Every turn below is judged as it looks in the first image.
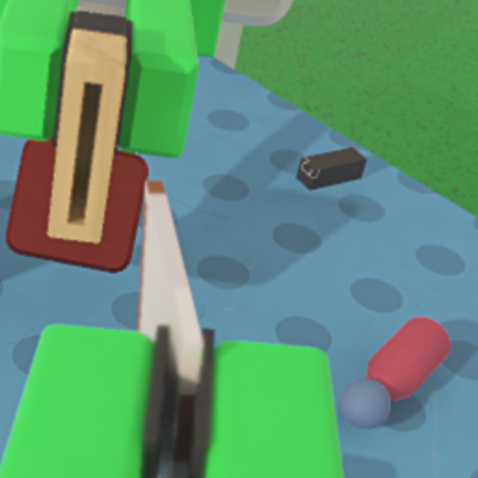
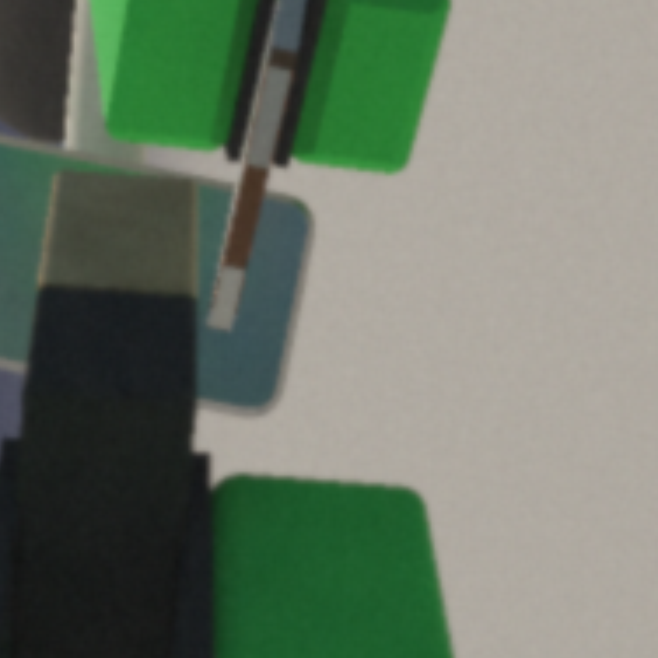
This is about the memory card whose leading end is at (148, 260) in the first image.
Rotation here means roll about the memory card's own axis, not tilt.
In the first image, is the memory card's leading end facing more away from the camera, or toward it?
Away
